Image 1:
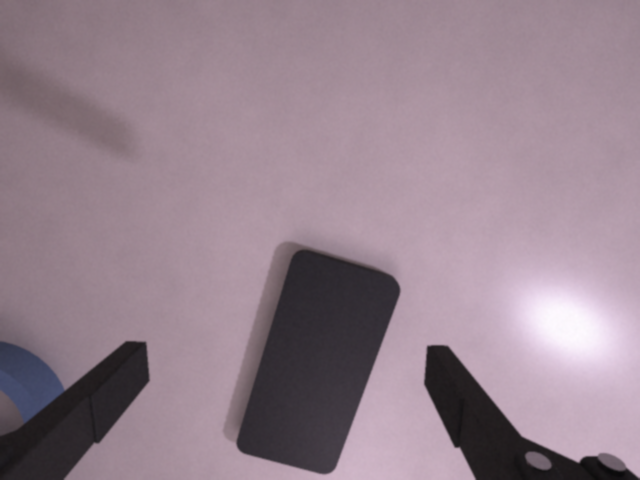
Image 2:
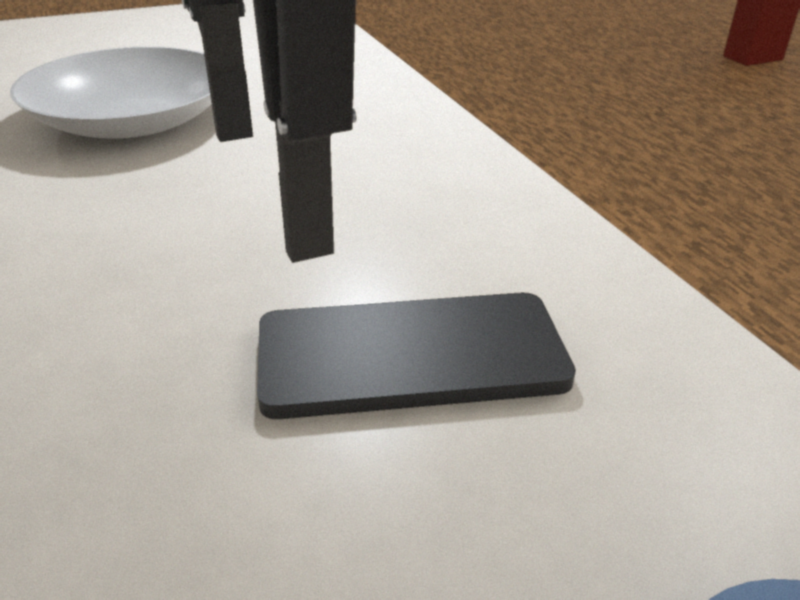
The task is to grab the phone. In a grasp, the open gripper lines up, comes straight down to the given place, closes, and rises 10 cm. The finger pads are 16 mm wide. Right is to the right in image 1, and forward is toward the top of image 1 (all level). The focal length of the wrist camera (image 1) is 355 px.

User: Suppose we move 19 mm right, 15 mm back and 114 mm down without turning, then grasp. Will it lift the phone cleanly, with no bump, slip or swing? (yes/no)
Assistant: yes

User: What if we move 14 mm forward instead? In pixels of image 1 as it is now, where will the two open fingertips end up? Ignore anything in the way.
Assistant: (144, 324) and (427, 328)

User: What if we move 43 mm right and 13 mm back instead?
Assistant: (268, 392) and (539, 396)

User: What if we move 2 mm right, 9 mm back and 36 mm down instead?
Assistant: (191, 337) and (406, 340)

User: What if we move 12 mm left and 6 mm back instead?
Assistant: (116, 376) and (390, 380)
